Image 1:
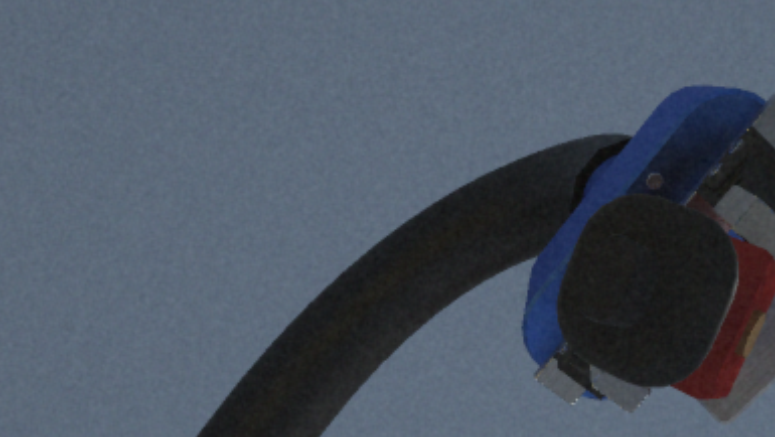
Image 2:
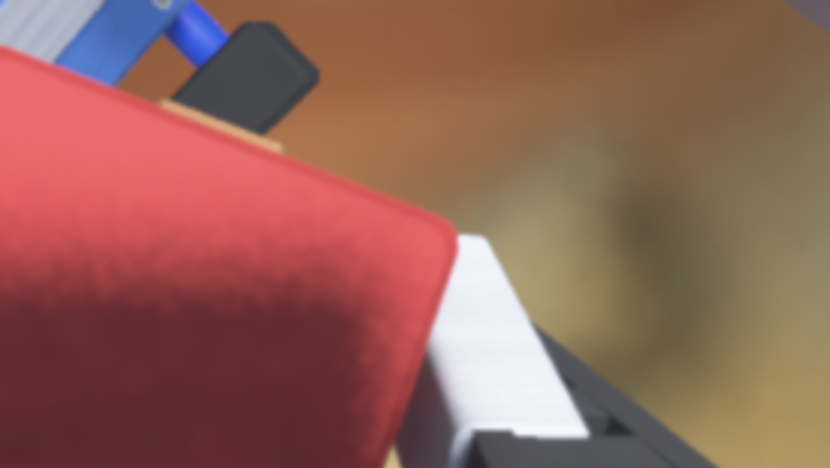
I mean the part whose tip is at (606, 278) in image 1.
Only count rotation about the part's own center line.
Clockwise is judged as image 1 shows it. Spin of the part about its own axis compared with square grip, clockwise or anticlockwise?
Anticlockwise
